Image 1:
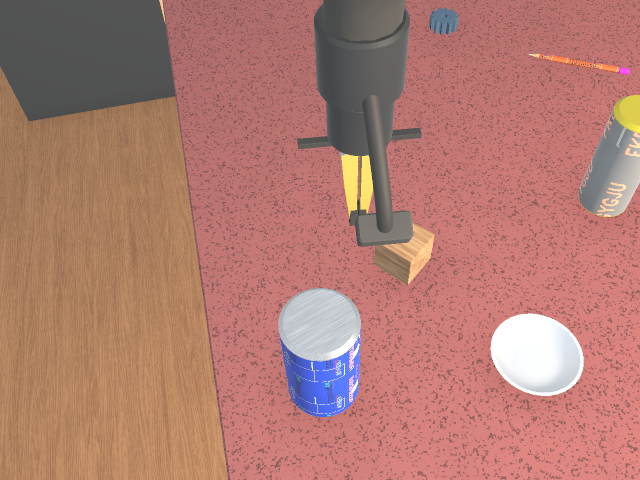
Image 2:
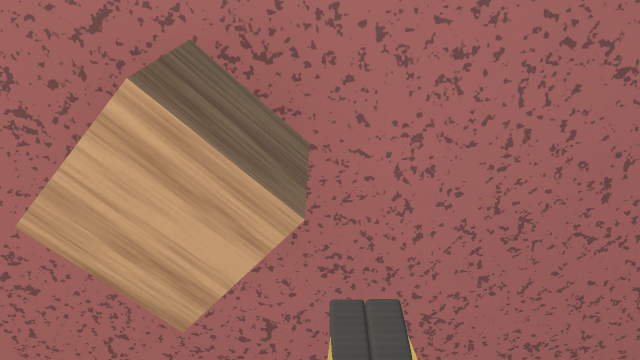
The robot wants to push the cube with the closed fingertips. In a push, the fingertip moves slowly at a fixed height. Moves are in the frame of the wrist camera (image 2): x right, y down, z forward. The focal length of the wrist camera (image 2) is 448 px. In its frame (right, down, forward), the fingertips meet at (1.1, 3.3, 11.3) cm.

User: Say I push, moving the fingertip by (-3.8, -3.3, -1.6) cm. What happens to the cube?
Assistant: It slides, and turns counterclockwise by about 20° (seen from above).

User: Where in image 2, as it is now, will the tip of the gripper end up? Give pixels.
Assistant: (194, 181)

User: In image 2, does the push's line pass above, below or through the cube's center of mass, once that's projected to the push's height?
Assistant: Above it

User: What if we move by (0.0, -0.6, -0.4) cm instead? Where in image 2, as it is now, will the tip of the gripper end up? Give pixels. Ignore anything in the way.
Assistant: (366, 290)
